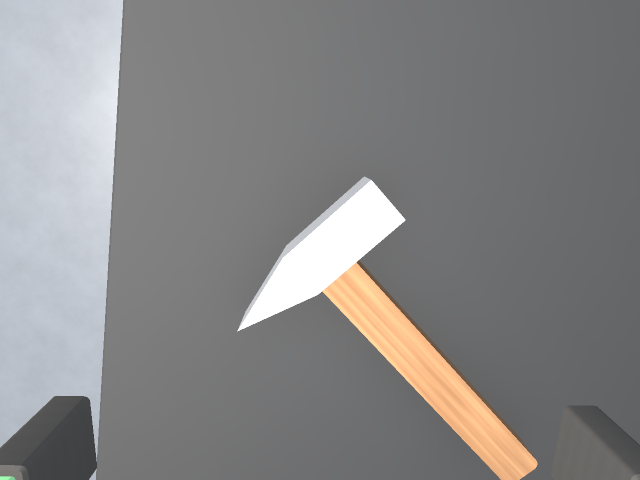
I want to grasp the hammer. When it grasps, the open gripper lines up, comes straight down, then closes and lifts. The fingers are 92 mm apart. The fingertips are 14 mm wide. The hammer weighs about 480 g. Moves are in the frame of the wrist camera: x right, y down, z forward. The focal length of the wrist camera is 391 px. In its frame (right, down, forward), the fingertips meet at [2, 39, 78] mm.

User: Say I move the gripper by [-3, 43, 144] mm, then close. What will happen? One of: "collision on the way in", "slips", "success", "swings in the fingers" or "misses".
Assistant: collision on the way in
